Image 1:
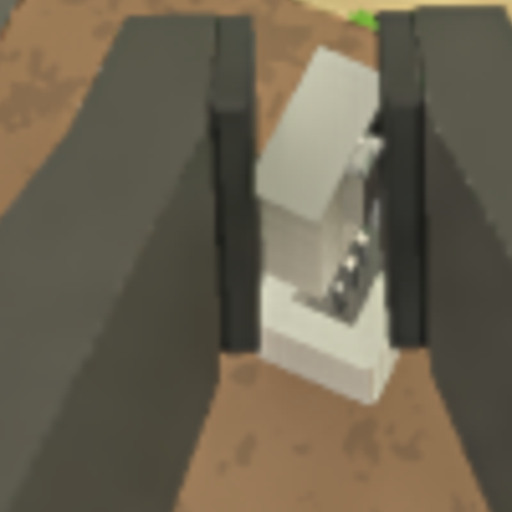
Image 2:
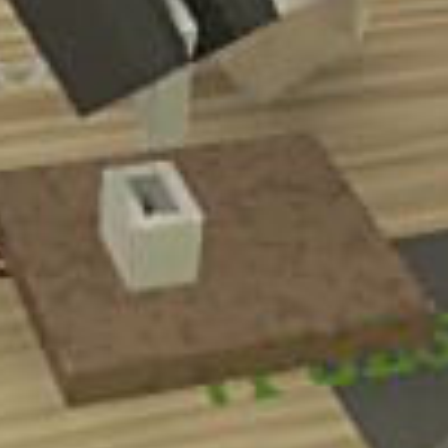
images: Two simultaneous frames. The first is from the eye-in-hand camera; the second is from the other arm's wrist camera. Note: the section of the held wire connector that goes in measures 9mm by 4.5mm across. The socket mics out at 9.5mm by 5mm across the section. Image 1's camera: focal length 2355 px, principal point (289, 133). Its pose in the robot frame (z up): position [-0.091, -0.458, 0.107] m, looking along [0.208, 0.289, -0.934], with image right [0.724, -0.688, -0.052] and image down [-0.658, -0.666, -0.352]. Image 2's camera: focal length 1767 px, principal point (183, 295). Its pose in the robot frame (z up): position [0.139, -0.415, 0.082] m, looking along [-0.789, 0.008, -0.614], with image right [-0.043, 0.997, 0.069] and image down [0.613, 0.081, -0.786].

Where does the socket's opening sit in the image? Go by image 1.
(349, 255)
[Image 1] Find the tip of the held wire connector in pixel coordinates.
(321, 230)
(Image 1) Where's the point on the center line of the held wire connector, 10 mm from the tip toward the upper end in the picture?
(320, 179)
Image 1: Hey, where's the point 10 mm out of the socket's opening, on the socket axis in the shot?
(345, 210)
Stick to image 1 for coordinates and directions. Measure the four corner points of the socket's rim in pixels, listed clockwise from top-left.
(345, 185), (408, 211), (353, 327), (290, 299)
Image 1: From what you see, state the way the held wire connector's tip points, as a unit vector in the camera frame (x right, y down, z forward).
[0.02, 0.37, 0.93]
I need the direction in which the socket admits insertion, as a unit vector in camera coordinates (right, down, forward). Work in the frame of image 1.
[0.05, 0.35, 0.93]
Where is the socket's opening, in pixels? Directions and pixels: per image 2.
(152, 194)
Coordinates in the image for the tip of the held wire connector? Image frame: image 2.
(159, 128)
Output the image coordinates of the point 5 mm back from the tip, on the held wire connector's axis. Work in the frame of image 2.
(161, 96)
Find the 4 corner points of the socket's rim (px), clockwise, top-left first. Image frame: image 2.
(124, 177), (158, 172), (181, 211), (145, 216)
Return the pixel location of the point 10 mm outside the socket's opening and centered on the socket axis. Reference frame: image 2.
(156, 132)
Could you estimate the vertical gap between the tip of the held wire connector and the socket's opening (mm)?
9.4
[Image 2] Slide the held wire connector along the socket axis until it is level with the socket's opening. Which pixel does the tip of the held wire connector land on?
(155, 186)
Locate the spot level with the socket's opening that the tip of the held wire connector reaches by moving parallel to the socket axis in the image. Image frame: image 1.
(326, 271)
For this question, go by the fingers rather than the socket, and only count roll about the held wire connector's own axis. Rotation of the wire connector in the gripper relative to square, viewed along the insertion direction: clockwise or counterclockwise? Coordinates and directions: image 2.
Clockwise
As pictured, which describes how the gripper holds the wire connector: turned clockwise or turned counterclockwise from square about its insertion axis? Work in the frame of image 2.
It's held turned clockwise from square.
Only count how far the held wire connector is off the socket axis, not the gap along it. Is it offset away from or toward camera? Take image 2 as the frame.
Away
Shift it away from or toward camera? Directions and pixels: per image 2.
Toward
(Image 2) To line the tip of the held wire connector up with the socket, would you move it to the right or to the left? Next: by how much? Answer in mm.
0.3 mm left
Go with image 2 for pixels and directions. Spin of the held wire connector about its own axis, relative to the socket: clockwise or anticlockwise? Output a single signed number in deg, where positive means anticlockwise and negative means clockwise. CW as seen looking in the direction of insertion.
-1.2
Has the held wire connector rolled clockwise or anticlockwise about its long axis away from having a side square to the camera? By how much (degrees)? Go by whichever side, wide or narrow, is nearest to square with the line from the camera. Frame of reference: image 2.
Can't tell exactly from this view: somewhere between 5.0° anticlockwise and 34.0° anticlockwise. A closer look or another angle would help.
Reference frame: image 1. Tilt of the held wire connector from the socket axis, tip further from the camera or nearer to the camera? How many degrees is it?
0.8° nearer
